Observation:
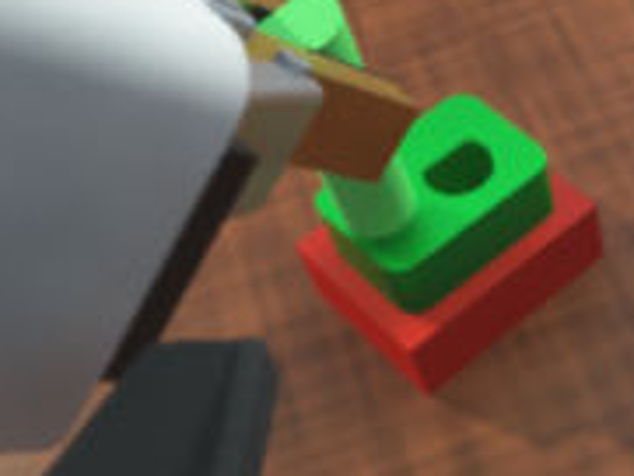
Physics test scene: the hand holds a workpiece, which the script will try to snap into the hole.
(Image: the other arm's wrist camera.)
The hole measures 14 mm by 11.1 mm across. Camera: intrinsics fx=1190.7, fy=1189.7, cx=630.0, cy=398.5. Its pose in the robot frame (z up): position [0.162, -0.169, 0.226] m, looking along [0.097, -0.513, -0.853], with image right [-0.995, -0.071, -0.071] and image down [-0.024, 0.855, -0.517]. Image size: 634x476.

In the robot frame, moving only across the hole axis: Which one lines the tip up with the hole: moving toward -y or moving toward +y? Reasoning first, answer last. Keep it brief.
Move to the right ≈ 16.3 mm, along [-0.92, -0.39, 0.00]
Move further from the camera ≈ 7.3 mm, along [0.39, -0.92, 0.00]
y: 16.3 × -0.39 + 7.3 × -0.92 = -13.1 mm
=> -y
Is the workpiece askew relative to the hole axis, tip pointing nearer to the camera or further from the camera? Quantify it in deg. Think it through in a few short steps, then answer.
Tip at (378, 206)
30 mm back along its center line: (328, 95)
If it were straight, that would be at (331, 84)
The difference has a component of 9.3 px nearer to the camera
At about 4.31 px/mm, that's 9.3 / 4.31 = 2.2 mm
Its tail end leans asin(2.2 / 30) = 4° that way, so its tip points further from the camera
=> further, 4°
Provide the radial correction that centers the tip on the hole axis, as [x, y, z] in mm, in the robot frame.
[-12.1, -13.1, 0.0]
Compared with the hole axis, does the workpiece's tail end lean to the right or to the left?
left
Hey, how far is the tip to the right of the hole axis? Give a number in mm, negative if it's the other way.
-16.3
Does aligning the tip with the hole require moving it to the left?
no
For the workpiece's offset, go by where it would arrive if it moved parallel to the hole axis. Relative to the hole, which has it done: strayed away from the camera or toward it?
toward
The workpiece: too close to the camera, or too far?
Too close
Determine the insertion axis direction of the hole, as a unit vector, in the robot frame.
[0.00, 0.00, -1.00]
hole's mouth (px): (457, 166)
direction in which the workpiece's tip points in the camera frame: [0.08, 0.45, 0.89]
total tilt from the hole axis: 5°
